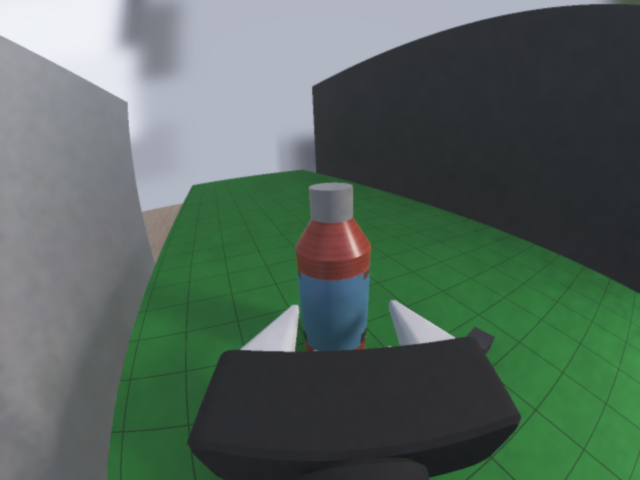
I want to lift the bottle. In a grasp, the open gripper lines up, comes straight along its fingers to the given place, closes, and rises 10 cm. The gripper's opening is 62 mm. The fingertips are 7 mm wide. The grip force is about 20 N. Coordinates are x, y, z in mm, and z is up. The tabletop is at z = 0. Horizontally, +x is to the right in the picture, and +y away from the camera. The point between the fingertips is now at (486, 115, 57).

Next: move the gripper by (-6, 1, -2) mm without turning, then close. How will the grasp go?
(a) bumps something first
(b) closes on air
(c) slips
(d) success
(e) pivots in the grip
c

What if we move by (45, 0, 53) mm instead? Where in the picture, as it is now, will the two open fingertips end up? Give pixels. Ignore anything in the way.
(367, 232) and (460, 229)

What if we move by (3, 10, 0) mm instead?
(303, 300) and (389, 296)
